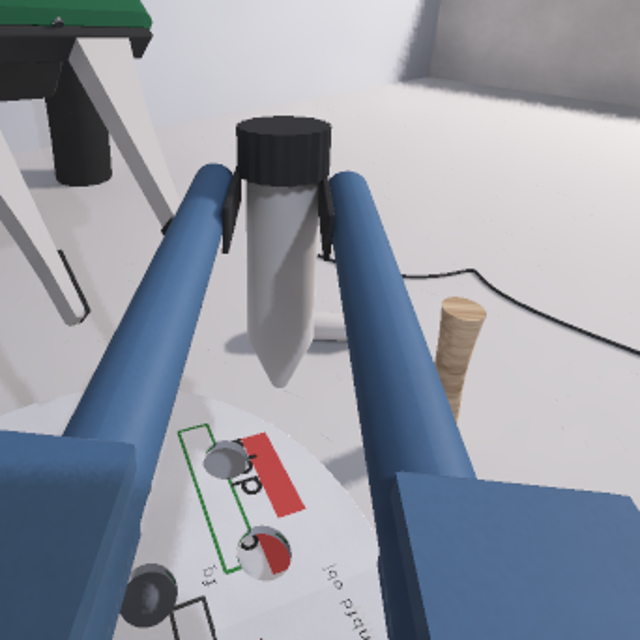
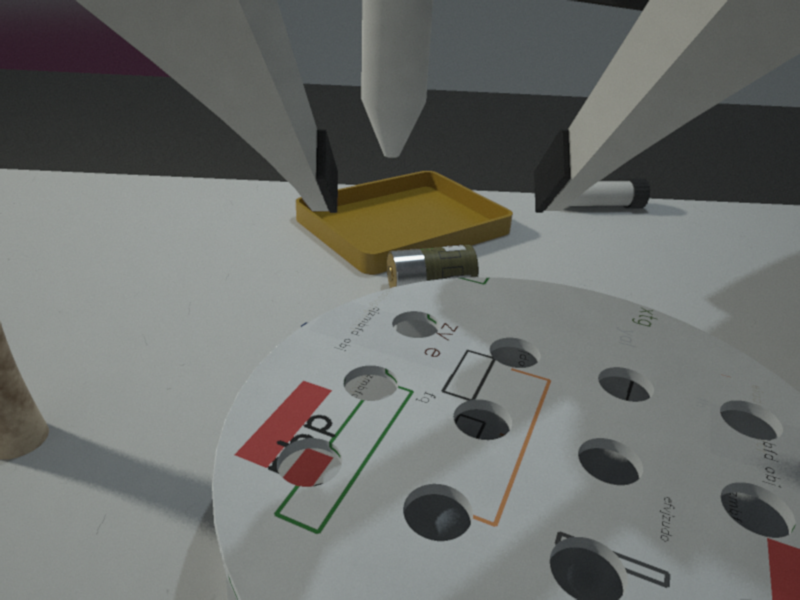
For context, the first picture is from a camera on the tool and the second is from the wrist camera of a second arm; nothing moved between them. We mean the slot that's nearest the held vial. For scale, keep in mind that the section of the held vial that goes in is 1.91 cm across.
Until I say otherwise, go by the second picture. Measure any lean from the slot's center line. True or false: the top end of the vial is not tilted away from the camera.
True
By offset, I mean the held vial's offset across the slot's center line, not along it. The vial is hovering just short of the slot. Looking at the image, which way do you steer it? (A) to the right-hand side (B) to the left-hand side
B
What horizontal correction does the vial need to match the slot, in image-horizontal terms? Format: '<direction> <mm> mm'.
left 4.7 mm
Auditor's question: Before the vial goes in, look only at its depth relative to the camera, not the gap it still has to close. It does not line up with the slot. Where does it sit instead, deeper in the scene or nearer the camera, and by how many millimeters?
Deeper in the scene, 4.9 mm
